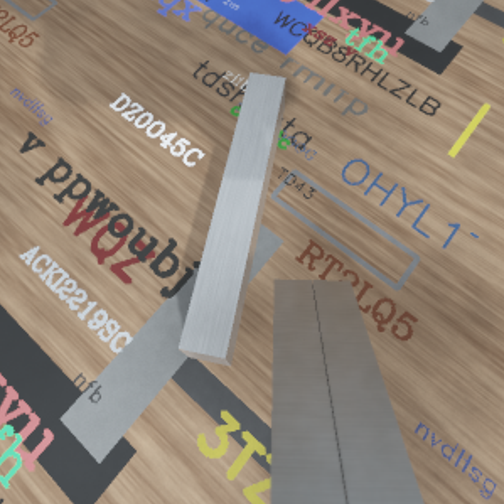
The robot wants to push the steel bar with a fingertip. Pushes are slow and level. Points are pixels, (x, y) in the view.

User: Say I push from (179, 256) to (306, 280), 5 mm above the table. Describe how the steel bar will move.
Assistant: It slides, and turns counterclockwise by about 40° (seen from above).
